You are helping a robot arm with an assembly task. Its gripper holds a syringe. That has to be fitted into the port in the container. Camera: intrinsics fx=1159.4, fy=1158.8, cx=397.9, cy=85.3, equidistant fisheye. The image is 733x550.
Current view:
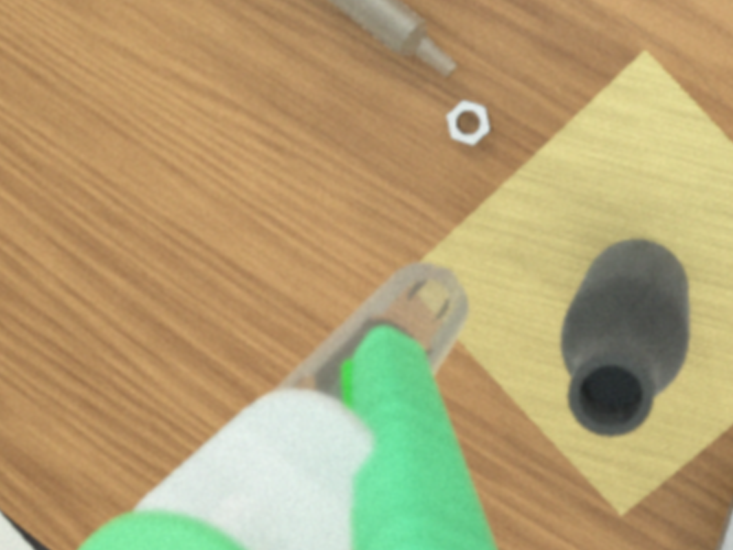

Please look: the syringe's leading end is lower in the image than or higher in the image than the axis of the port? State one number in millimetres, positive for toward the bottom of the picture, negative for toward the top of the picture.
-15
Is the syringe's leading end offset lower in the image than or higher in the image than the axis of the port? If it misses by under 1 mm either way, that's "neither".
Higher
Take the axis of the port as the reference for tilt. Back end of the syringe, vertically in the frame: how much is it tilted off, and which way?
3°, down
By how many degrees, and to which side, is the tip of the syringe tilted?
2° to the left
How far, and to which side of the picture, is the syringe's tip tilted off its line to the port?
2° to the left
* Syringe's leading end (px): (442, 283)
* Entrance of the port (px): (610, 395)
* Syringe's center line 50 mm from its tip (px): (351, 397)
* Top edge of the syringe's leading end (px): (442, 267)
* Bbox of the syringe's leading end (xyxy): [426, 267, 458, 298]
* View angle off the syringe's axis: 16°
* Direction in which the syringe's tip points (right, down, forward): [0.21, -0.05, 0.98]
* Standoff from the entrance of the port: 2 mm
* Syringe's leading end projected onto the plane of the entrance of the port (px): (444, 281)
